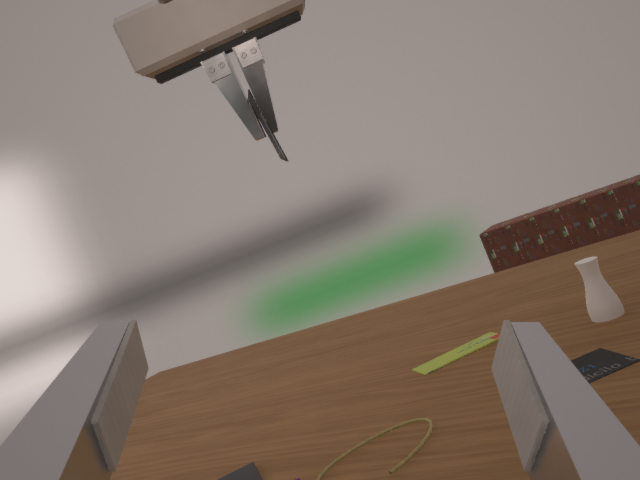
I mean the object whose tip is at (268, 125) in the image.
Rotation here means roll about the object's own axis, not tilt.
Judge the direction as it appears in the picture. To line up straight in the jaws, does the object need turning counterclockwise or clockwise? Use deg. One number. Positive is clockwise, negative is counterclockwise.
5
